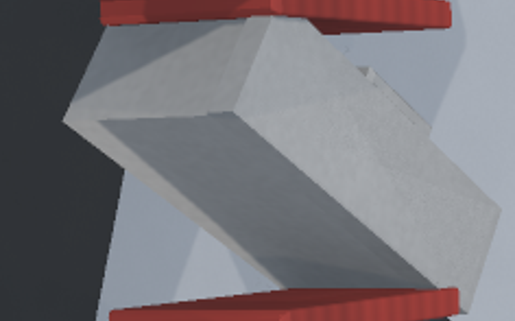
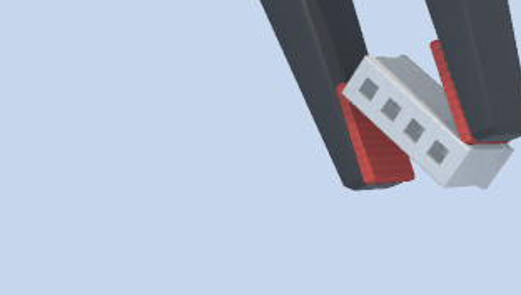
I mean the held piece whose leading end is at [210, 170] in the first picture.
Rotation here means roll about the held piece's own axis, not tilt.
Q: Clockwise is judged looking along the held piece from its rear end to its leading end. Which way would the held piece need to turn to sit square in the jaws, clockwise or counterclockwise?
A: counterclockwise
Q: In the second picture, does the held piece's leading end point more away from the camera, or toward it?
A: toward
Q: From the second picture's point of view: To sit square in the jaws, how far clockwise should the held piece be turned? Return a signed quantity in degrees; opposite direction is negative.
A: 32
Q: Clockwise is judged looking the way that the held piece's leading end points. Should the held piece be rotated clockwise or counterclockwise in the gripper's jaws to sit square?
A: counterclockwise
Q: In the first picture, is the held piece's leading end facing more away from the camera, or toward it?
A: away
